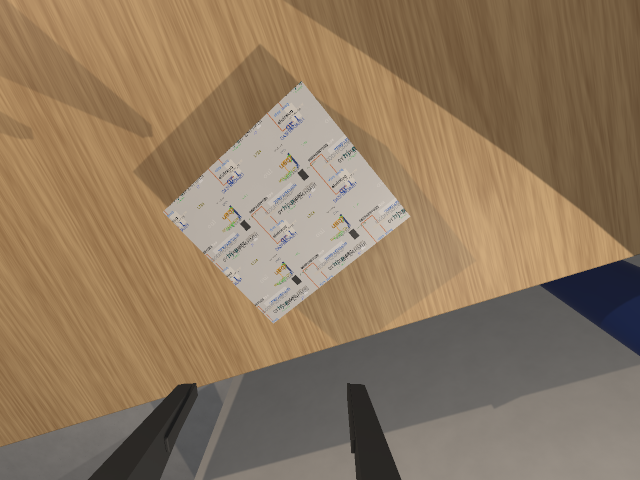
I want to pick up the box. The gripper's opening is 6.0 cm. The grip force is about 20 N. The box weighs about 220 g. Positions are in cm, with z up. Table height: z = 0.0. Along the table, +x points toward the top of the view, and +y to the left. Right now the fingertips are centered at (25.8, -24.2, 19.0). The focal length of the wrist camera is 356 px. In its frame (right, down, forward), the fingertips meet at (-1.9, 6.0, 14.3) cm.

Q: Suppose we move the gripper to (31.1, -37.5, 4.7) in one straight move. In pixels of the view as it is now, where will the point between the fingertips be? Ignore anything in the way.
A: (477, 197)

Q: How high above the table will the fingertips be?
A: 4.7 cm

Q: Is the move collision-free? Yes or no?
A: Yes
